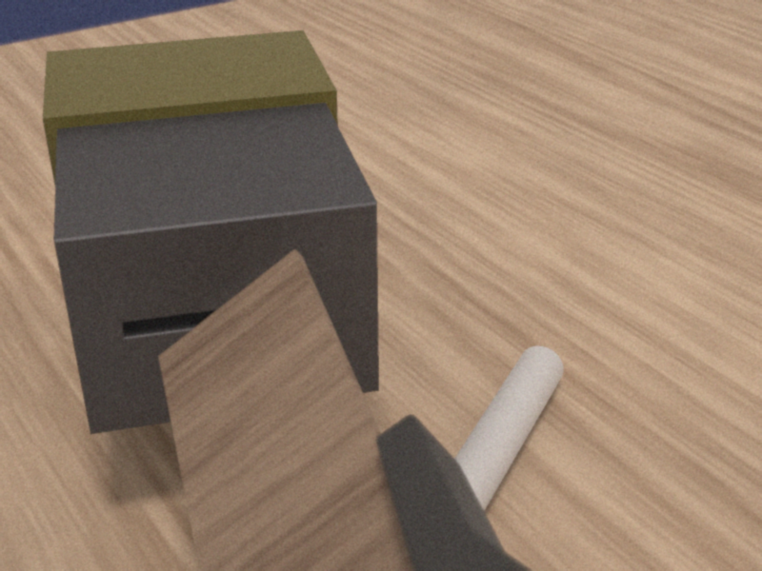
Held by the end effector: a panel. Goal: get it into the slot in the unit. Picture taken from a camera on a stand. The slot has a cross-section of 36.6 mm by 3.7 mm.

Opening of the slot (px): (212, 318)
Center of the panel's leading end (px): (229, 306)
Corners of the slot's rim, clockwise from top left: (122, 323), (298, 299), (298, 314), (124, 338)
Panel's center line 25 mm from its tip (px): (252, 378)
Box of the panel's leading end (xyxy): [158, 248, 302, 362]
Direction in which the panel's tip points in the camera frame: [-0.27, -0.51, 0.81]
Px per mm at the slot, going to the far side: 4.0
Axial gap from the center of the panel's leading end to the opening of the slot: 7.5 mm
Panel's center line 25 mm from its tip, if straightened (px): (246, 378)
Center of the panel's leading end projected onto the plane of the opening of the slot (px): (225, 287)

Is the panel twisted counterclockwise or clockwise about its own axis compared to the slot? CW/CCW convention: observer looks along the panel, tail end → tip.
Counterclockwise

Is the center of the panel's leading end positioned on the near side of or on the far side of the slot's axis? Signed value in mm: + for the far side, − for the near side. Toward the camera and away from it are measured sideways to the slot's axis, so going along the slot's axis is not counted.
-6.9

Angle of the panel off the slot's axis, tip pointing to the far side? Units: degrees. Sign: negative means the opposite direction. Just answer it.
-1

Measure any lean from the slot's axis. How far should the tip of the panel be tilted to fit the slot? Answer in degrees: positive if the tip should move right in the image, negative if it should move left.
+2°
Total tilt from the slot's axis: 3 degrees
